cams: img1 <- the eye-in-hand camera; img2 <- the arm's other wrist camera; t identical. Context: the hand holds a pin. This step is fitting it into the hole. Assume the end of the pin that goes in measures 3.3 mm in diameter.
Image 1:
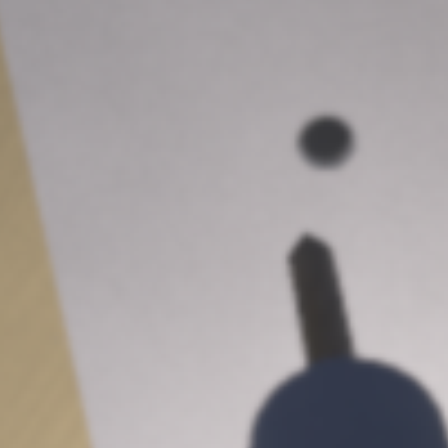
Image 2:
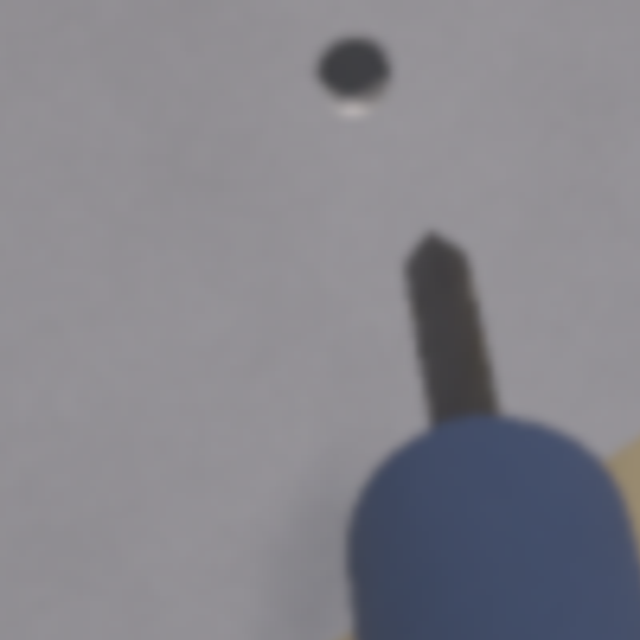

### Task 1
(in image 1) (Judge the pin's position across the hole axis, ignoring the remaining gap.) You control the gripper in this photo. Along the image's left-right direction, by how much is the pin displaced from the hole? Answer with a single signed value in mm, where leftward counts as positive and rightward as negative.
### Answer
+2.1 mm
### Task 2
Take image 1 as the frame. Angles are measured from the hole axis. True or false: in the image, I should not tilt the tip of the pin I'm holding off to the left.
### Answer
True
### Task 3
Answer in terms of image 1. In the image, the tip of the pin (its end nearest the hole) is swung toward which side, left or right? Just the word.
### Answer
left
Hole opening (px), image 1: [326, 142]
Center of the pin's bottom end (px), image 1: [306, 234]
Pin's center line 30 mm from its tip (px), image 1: [341, 411]
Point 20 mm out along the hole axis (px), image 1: [335, 228]
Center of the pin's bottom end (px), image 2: [430, 234]
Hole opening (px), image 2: [354, 75]
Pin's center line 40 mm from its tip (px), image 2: [499, 601]
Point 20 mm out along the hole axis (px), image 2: [389, 205]
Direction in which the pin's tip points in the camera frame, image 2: [0.01, -0.37, 0.93]
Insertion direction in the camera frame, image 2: [-0.03, -0.38, 0.92]
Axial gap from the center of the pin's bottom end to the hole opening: 21.9 mm
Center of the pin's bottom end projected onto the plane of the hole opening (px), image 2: [388, 89]
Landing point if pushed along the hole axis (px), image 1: [299, 139]
